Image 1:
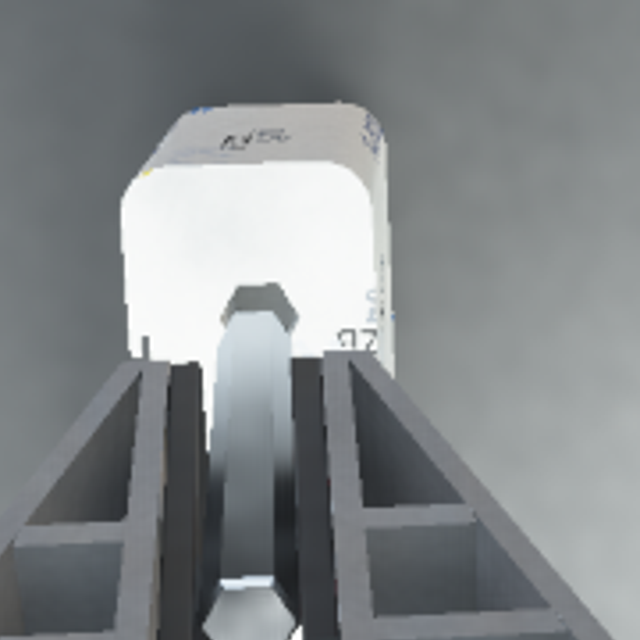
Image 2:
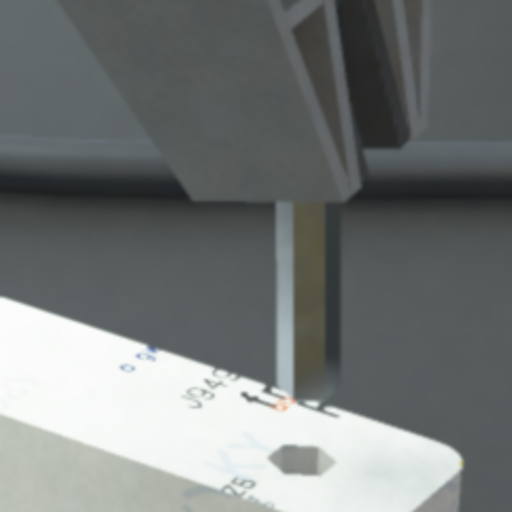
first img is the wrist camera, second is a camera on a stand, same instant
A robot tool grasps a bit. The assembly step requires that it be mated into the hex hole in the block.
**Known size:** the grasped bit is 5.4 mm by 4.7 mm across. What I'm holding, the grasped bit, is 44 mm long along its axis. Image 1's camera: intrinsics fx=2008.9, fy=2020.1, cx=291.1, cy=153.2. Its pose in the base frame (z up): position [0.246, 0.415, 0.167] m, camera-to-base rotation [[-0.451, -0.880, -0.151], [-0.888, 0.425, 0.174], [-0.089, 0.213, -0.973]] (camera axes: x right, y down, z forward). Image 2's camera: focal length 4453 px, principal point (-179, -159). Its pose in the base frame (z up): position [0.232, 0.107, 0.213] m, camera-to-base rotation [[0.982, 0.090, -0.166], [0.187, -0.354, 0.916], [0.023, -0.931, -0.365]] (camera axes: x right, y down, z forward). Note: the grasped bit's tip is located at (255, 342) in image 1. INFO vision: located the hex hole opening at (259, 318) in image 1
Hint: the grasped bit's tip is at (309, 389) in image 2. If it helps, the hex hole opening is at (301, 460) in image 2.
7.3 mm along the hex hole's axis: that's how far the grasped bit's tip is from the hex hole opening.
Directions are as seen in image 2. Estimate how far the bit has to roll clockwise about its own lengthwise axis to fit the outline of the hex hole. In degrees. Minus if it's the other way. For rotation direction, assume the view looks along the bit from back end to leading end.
0

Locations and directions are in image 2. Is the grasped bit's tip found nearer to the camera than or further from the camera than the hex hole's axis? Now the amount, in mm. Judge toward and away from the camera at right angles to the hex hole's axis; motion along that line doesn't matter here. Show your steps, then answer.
Image 2: leading end at (309, 389), hex hole at (301, 460)
Image 1: leading end at (255, 342), hex hole at (259, 318)
Let g be the gap along the axis, d the offset away from image 2's camera, and s the offset to the right in image 2
s ≈ 0.2 mm
In image 2 it looks 6.1 mm out along the axis: 0.87 g + 0.48 d = 6.1
In image 1 it looks 0.2 mm across the axis (right is positive): -0.66 d - 0.75 s = 0.2
Solving: g = 7.3 mm, d = -0.5 mm
So: 0.5 mm nearer

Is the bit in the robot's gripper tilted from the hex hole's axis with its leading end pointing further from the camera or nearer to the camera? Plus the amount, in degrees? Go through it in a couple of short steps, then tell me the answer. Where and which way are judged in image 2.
If it were straight, the bit would be seen about 62° from end-on
It's seen about 57° from end-on
Its back end leans 62 - 57 = 5° nearer to the camera, so its leading end points further from the camera
So: 5° further
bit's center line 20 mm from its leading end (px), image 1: (252, 445)
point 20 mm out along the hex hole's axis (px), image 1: (227, 408)
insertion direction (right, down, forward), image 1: [0.09, -0.21, 0.97]
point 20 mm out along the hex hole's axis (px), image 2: (316, 253)
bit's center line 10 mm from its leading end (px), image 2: (308, 289)
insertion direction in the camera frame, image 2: [-0.02, 0.93, 0.36]
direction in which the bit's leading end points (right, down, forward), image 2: [0.05, 0.90, 0.43]
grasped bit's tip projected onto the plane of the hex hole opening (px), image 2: (303, 463)
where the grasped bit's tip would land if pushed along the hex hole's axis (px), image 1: (265, 312)
